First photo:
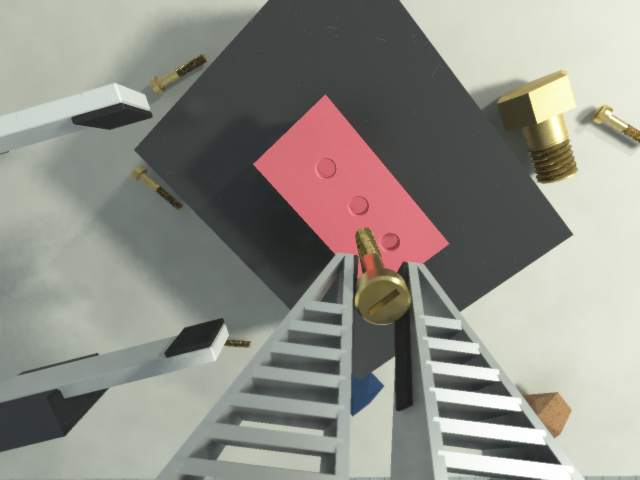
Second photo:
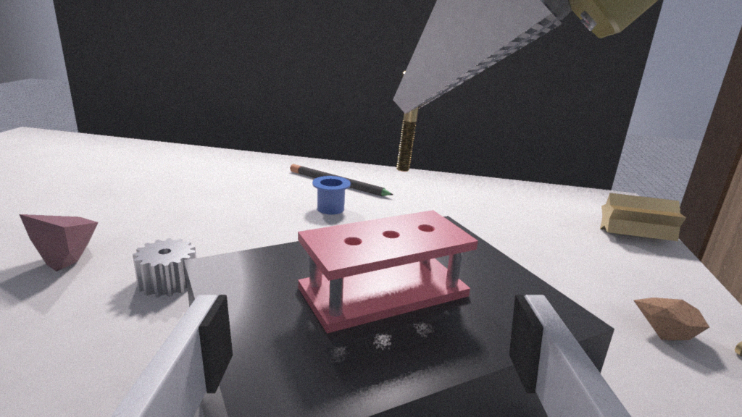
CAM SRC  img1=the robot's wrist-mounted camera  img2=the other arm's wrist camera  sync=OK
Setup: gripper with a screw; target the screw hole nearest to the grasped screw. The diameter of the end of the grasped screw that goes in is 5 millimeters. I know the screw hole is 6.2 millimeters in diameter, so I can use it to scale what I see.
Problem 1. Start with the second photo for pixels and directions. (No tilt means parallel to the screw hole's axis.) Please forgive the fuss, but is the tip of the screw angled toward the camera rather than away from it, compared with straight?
Yes
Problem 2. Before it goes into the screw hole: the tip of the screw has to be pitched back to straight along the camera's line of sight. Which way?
Away from the lens
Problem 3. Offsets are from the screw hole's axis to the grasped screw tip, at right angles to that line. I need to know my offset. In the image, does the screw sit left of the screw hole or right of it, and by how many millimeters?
Right of it, 2.4 mm
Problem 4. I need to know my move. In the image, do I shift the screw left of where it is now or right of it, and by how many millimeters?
Left of it, 2.4 mm
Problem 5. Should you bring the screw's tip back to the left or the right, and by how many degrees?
The right, 3°
